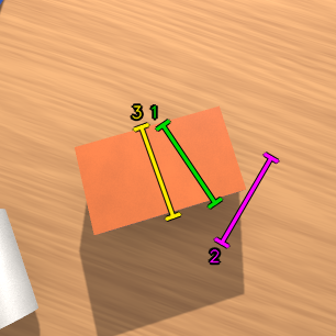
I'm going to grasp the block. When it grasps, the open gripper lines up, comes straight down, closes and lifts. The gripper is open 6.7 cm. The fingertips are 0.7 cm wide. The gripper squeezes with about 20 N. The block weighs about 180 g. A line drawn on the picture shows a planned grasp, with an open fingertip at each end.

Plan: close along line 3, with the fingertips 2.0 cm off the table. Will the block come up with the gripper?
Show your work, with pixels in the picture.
Open fingertips: [141, 127] and [173, 216]
Way in: clear.
The fingers overlap it by 1.6 cm from their tips.
Width at the pads: 5.7 cm
Once gripped, the pads press on it about 5° from head-on.
Weight: about 180 g
Center of mass: [162, 171], 0.4 cm horizontally from the middle of where it's gripped
The pads can hold that.
Answer: Yes
